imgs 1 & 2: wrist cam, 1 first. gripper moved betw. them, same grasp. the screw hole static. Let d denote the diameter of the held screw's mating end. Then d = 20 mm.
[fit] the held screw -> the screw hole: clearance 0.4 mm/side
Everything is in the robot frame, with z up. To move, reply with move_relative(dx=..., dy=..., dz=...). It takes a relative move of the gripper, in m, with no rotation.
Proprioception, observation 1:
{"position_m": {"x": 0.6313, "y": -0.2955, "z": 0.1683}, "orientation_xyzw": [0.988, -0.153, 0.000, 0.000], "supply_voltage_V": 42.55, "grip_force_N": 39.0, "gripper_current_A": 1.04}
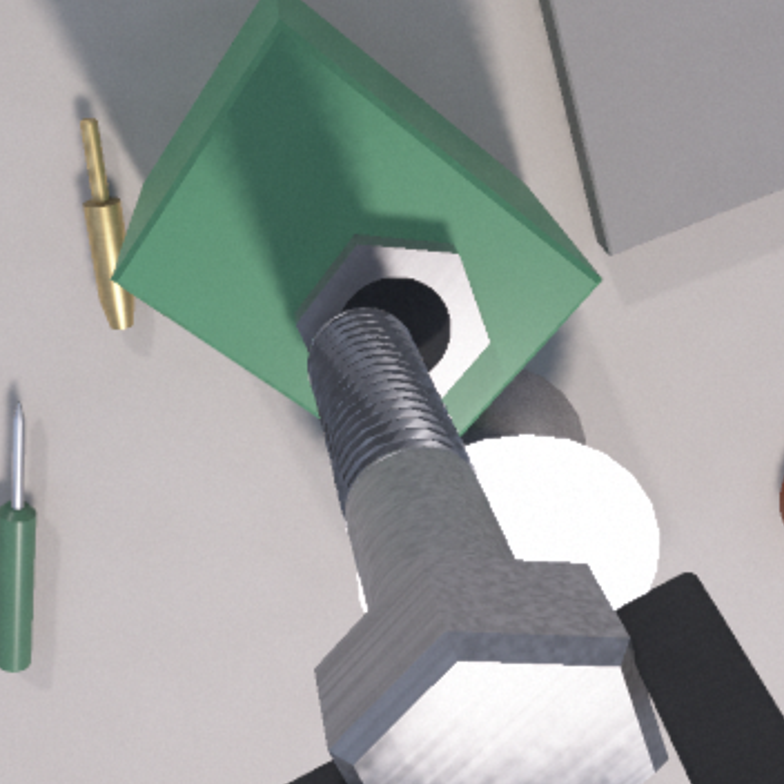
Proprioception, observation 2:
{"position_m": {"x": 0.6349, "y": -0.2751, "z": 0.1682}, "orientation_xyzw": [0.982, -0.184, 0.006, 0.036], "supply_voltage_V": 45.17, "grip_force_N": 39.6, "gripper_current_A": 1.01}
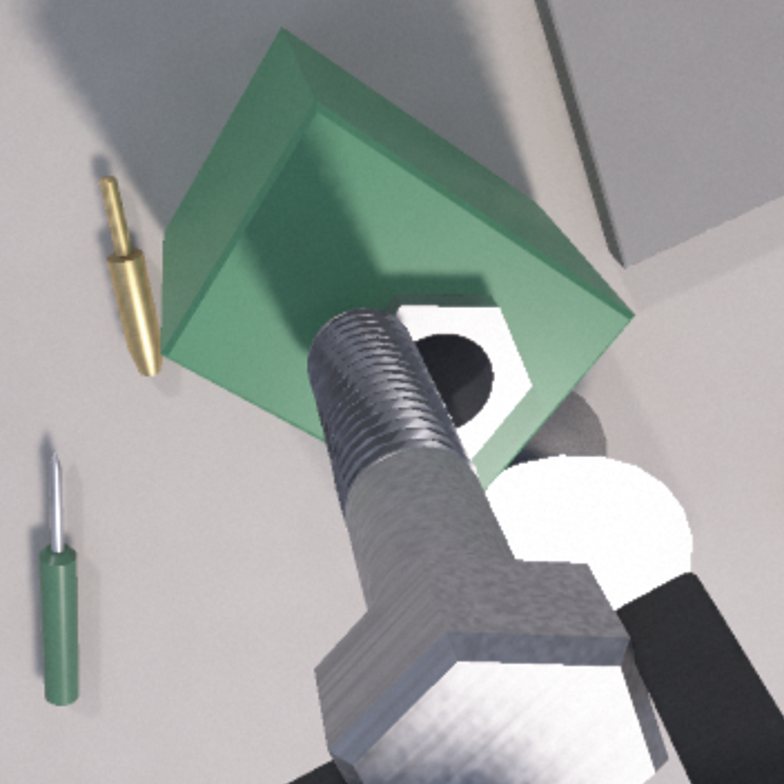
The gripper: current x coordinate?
0.6349 m

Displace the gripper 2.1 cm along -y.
move_relative(dx=0.0000, dy=-0.0210, dz=0.0000)

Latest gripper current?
1.01 A

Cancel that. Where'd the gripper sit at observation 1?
{"x": 0.6313, "y": -0.2955, "z": 0.1683}
